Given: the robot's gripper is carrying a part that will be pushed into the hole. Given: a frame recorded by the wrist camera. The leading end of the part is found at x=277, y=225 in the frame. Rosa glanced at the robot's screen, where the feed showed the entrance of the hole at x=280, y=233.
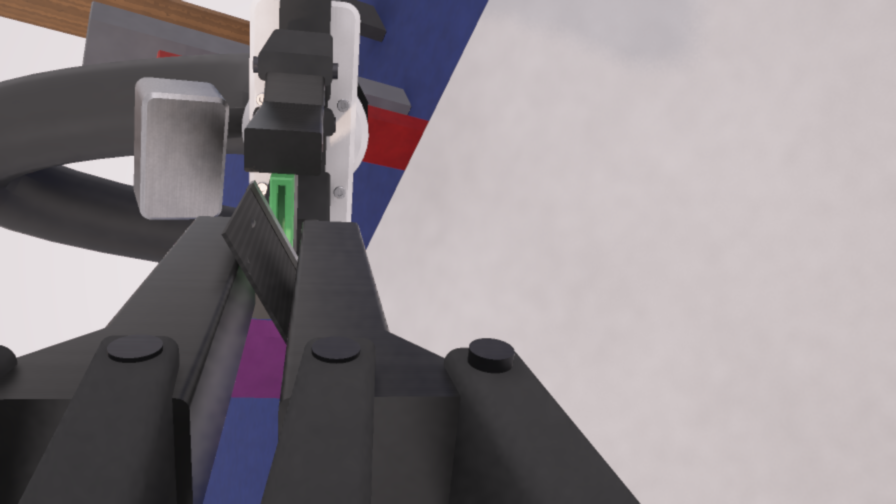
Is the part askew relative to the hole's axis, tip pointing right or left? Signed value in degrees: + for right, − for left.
-0.7
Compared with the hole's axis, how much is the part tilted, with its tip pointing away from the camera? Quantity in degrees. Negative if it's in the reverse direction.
3.2
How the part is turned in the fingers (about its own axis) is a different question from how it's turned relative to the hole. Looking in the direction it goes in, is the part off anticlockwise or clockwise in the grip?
anticlockwise
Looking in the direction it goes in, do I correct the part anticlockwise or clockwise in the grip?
clockwise
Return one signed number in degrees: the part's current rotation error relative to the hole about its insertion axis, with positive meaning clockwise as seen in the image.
-29.0
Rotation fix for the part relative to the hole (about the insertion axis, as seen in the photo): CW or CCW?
CW
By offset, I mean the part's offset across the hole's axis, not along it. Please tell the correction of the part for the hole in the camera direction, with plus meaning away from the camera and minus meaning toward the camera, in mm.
+3.5 mm
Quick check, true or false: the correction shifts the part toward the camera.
False
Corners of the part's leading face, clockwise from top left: x=250, y=181, x=255, y=179, x=303, y=267, x=299, y=269
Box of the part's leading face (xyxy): [250, 179, 303, 269]
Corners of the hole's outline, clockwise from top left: x=277, y=185, x=285, y=185, x=283, y=280, x=276, y=280
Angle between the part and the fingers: 5.3°
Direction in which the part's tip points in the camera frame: [-0.20, -0.25, 0.95]
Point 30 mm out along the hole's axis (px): x=268, y=281
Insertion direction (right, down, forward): [-0.17, -0.30, 0.94]
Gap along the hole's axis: 6.7 mm
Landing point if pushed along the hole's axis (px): x=280, y=217
